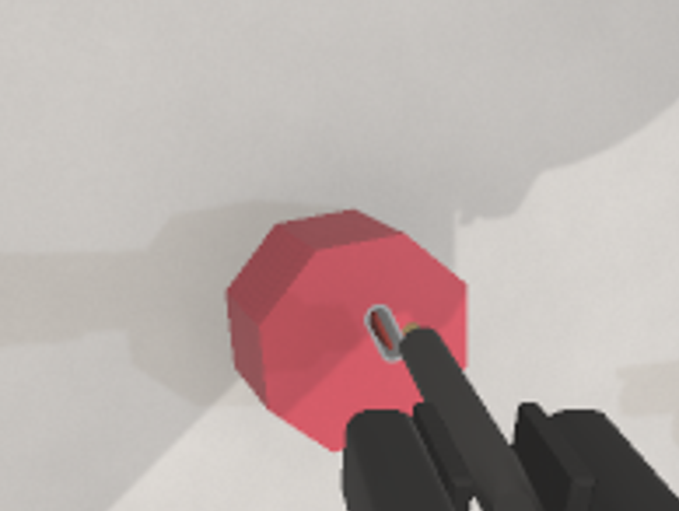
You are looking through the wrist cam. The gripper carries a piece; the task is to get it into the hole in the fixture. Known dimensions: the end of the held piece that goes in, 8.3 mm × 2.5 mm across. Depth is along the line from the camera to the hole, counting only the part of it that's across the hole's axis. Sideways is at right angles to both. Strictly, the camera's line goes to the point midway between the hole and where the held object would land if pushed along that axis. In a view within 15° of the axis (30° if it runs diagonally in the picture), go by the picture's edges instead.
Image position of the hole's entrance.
[386, 333]

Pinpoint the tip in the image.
[420, 346]

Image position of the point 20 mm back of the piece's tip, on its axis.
[458, 414]

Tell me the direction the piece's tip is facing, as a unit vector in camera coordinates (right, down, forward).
[0.00, -0.41, 0.91]

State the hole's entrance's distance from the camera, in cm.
13.8 cm

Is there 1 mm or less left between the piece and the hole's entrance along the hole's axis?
No

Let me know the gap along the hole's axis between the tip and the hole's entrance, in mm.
7.7 mm

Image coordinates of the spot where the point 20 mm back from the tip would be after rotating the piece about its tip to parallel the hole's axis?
[497, 402]

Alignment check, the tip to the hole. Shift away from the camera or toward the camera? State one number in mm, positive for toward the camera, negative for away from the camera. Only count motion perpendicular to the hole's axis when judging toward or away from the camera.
0.8

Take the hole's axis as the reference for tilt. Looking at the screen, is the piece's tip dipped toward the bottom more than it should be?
No

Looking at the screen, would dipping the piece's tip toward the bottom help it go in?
Yes

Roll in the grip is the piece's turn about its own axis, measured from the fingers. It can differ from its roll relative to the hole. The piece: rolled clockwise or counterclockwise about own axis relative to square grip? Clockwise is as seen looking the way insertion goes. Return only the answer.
Counterclockwise

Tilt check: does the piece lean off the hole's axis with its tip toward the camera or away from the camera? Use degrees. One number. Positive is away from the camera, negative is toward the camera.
8

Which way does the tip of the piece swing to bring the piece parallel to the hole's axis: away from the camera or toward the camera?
Toward
